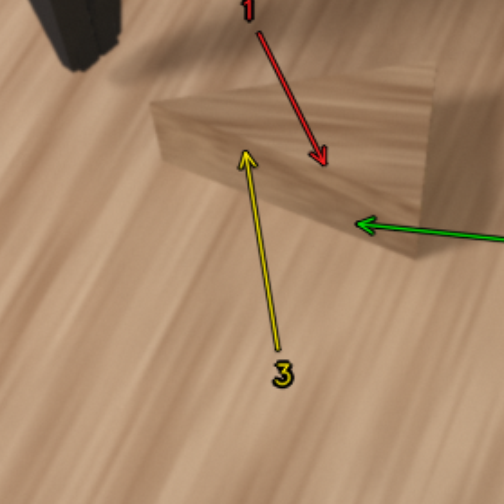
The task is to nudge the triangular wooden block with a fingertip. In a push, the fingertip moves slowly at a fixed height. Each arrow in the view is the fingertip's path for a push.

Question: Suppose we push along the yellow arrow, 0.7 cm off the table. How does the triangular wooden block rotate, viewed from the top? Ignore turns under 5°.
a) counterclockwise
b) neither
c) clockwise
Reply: c
